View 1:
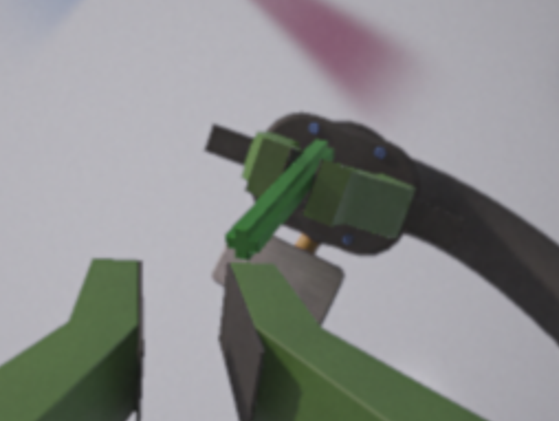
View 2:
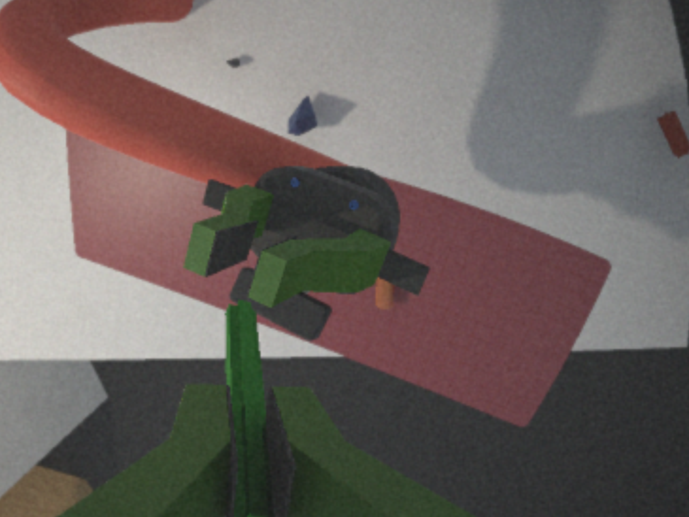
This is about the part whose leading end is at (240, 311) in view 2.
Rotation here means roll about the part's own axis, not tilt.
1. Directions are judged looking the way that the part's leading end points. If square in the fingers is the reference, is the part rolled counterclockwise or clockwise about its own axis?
Clockwise

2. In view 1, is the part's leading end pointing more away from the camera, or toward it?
Toward

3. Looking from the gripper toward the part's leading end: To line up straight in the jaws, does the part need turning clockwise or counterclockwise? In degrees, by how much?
14° counterclockwise
